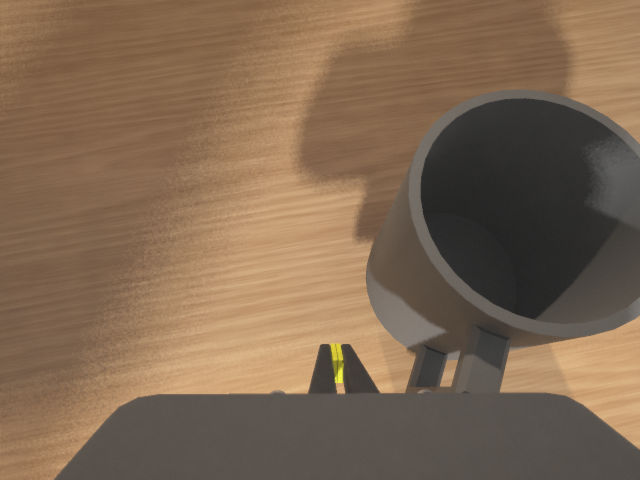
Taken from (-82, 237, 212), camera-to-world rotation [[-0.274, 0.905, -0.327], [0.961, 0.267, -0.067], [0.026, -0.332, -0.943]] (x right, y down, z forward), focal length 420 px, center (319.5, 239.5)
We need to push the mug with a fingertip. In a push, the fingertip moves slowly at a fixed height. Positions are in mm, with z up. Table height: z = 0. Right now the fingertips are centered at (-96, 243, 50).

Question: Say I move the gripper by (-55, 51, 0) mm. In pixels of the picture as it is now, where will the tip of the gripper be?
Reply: (490, 256)

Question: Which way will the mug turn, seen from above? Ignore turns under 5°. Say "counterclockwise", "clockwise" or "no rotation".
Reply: no rotation
